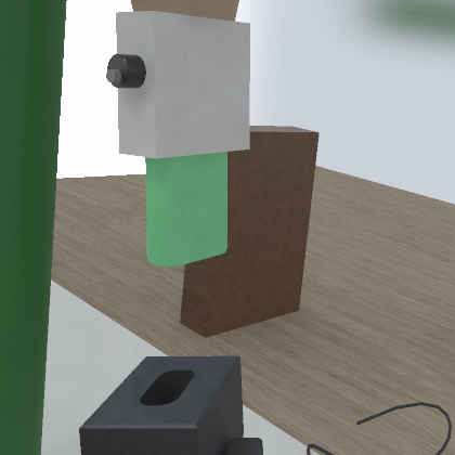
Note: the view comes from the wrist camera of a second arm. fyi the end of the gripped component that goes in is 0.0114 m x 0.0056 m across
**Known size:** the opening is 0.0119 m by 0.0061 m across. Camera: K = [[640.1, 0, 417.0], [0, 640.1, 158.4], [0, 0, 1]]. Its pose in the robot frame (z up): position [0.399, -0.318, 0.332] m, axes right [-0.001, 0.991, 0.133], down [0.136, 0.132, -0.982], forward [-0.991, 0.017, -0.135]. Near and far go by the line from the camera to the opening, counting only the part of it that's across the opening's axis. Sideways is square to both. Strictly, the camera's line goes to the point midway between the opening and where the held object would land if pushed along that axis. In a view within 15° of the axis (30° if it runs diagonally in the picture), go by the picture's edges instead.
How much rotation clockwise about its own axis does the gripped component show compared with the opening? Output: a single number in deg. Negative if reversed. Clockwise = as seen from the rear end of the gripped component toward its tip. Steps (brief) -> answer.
Across its tip, its midline runs from (155, 265) to (219, 248)
Matched to the opening, that would run from (174, 267) to (202, 246)
So it's rolled about 31° clockwise
Answer: 31
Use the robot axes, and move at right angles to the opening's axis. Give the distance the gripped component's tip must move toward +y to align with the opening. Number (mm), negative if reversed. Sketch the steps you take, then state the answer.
Move to the right ≈ -4.0 mm, along [-0.37, 0.92, 0.13]
Move further from the camera ≈ 17.1 mm, along [-0.93, -0.37, -0.04]
y: -4.0 × 0.92 + 17.1 × -0.37 = -10.0 mm
Answer: -10.0
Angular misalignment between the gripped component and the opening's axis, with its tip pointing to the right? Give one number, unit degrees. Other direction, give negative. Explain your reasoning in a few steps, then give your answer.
Tip at (189, 256)
30 mm back along its center line: (186, 34)
If it were straight, that would be at (176, 33)
The difference has a component of 10.5 px to the right
At about 8.12 px/mm, that's 10.5 / 8.12 = 1.3 mm
Its rear end leans asin(1.3 / 30) = 2° that way, so its tip points to the left
Answer: -2
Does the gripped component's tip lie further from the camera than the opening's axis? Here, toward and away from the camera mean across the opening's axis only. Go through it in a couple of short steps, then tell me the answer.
Tip at (189, 256), opening at (168, 386)
Gap along the axis ≈ 26.7 mm
Pushed straight in, it lands at (199, 436)
Its miss has a component of 54.8 px nearer to the camera
Scale that way ≈ 3.21 px/mm
Offset = 54.8 / 3.21 = 17.1 mm
Answer: No
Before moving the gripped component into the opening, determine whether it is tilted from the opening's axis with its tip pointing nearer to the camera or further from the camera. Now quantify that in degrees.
Nearer, 1°
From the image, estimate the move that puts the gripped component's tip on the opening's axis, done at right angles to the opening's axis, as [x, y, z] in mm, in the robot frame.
[-14.4, -9.9, -1.2]
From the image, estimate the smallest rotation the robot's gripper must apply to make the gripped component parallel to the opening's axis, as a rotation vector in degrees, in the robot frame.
[2, 1, 0]
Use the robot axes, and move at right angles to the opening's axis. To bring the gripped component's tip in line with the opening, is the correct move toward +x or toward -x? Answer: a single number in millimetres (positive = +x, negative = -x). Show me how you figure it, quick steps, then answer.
Move to the right ≈ -4.0 mm, along [-0.37, 0.92, 0.13]
Move further from the camera ≈ 17.1 mm, along [-0.93, -0.37, -0.04]
x: -4.0 × -0.37 + 17.1 × -0.93 = -14.4 mm
Answer: -14.4
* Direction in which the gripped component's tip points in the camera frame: [-0.03, 0.99, 0.12]
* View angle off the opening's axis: 64°
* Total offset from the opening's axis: 17.5 mm
